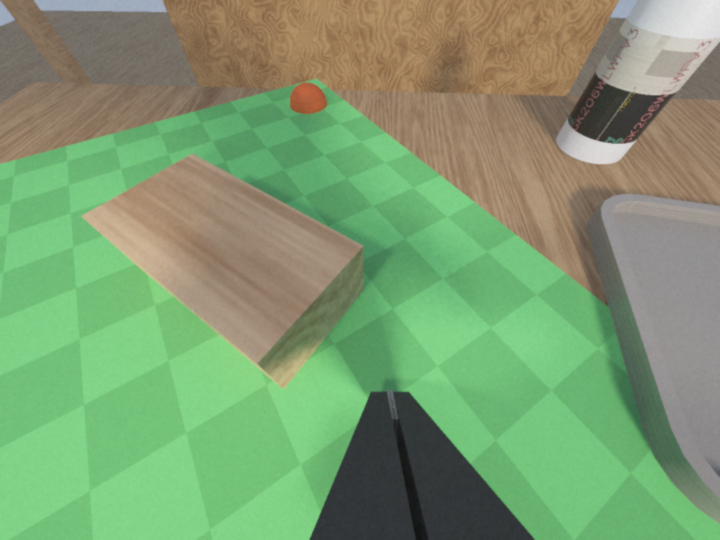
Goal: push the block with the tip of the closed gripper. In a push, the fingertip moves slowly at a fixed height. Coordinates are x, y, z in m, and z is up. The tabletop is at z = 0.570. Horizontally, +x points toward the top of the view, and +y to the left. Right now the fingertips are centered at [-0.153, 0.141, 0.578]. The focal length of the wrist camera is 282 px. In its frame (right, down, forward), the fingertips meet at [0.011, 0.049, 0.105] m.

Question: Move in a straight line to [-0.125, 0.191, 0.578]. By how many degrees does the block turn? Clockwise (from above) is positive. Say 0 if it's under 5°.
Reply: 9
